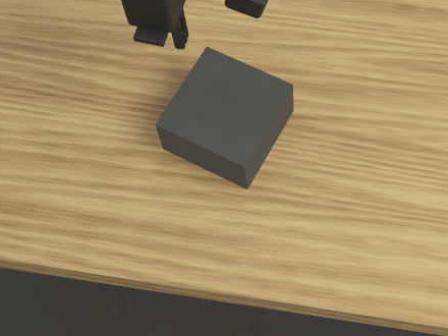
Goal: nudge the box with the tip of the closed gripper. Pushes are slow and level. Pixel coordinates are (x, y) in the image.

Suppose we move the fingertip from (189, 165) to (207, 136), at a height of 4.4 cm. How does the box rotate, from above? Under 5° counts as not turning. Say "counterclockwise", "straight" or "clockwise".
straight
